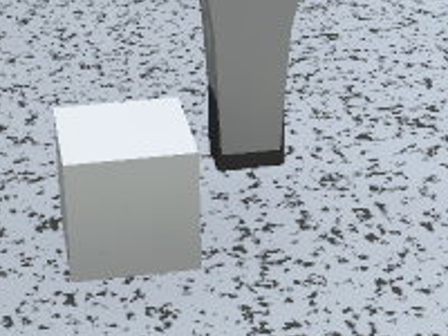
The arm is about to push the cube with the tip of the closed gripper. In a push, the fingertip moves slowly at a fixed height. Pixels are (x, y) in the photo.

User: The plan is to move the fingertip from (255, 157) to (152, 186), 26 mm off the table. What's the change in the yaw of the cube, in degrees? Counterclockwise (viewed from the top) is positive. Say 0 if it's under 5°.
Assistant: -40
